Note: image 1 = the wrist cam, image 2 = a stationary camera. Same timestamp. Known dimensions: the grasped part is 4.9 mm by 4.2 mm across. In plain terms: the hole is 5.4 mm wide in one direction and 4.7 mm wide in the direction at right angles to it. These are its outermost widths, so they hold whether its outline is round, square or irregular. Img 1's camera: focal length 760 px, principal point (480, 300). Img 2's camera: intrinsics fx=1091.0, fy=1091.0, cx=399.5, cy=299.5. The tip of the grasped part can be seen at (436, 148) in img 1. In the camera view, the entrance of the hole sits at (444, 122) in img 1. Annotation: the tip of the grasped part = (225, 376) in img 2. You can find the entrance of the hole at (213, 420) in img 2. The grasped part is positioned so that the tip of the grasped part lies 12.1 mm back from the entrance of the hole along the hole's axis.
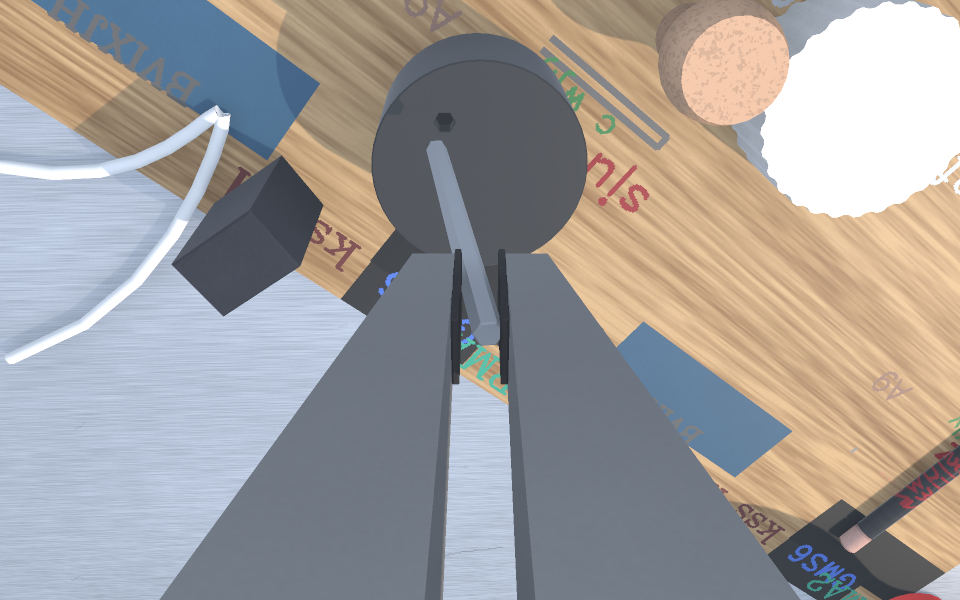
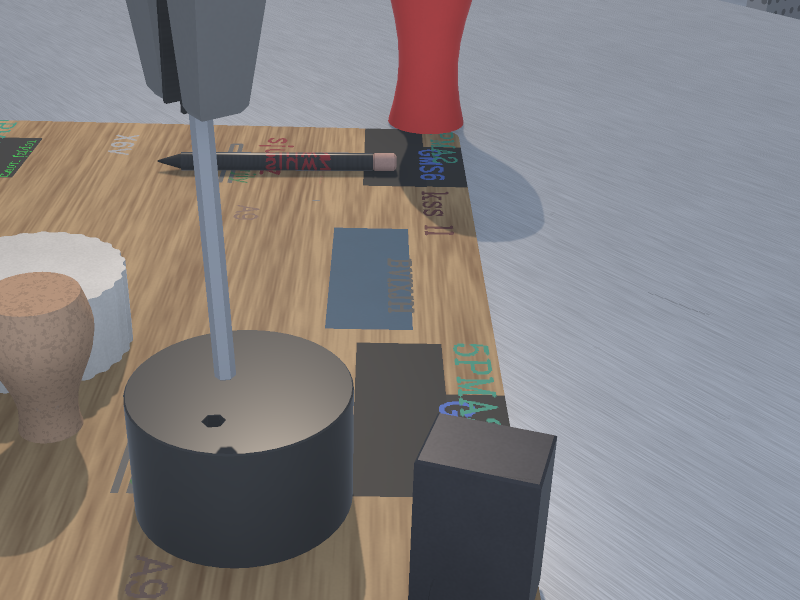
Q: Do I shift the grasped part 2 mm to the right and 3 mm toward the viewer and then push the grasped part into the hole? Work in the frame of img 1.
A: No. Tilt the grasped part's rear end 6.8° to the left, pivoting on its leading end. Then make that move, and push it straight in.
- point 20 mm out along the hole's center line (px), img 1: (443, 148)
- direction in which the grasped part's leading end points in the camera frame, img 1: [-0.15, -0.52, 0.84]
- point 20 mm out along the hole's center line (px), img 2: (209, 347)
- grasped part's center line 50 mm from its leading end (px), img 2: (205, 163)
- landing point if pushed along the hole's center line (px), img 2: (227, 420)
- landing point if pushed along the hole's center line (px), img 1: (437, 133)
